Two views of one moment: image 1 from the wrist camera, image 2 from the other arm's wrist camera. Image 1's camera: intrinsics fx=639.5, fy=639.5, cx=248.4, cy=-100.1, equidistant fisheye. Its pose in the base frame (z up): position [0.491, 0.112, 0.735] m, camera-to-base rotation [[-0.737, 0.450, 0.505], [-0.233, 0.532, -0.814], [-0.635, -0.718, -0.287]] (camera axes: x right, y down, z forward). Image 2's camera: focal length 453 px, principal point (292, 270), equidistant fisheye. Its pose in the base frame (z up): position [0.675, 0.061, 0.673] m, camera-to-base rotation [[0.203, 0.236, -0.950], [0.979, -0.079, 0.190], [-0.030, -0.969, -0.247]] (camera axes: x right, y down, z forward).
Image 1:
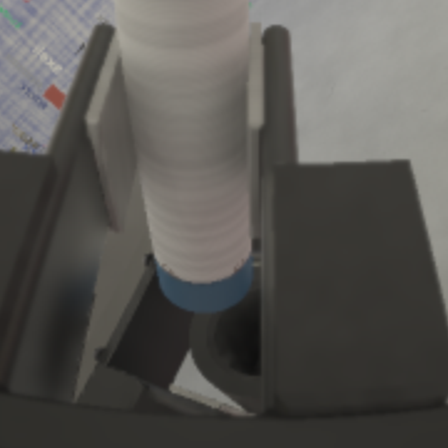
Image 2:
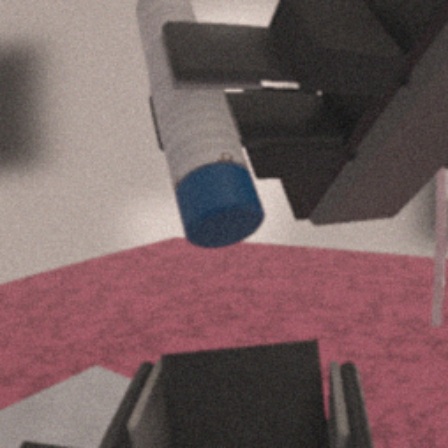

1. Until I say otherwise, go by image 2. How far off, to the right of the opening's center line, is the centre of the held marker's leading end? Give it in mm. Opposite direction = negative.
-0.4
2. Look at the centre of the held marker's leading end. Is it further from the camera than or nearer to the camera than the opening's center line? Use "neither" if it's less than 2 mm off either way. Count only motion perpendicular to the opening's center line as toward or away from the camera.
Nearer
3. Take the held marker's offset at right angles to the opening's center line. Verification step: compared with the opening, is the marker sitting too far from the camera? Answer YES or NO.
NO
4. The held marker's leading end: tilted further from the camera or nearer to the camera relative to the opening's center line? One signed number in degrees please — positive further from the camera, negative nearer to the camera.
-14.2
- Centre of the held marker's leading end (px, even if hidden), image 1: (205, 277)
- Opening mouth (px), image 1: (260, 328)
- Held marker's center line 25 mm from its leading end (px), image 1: (197, 194)
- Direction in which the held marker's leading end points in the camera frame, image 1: [0.01, 0.92, 0.38]
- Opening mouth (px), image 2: (239, 347)
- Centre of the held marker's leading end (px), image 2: (226, 230)
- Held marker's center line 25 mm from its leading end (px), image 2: (200, 140)
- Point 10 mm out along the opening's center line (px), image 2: (234, 300)
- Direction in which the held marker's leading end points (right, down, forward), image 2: [0.32, 0.88, -0.34]
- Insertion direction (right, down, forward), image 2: [0.11, 0.98, -0.14]
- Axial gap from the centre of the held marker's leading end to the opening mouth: 24.3 mm
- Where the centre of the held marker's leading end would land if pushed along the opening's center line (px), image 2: (237, 347)
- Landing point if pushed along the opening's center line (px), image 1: (245, 324)
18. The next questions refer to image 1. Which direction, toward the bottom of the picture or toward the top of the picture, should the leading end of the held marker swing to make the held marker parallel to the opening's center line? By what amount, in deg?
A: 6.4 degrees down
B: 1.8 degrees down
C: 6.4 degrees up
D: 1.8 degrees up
C
